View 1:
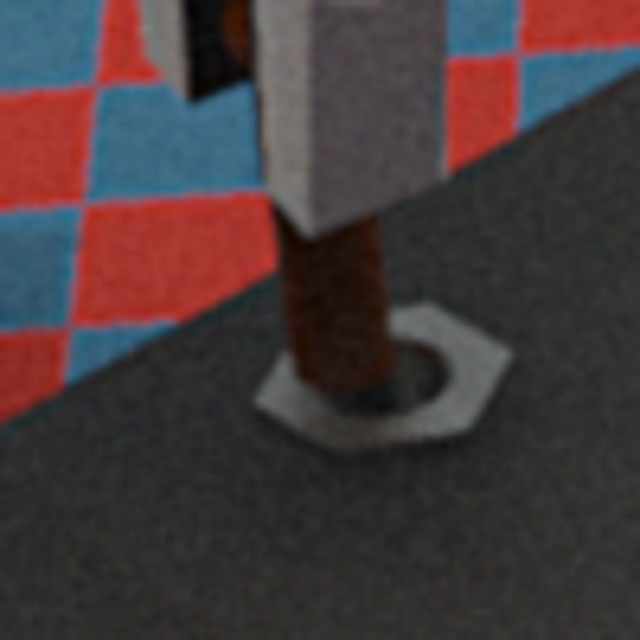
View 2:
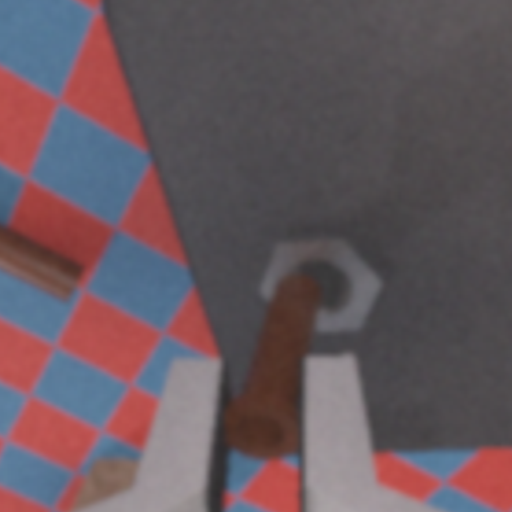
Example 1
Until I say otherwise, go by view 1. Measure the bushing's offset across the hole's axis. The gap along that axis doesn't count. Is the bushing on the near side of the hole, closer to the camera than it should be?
No
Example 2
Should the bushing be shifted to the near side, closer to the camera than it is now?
Yes
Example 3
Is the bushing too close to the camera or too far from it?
Too far
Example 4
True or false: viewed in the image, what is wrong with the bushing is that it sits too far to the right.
False
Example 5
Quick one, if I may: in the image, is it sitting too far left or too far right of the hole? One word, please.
left
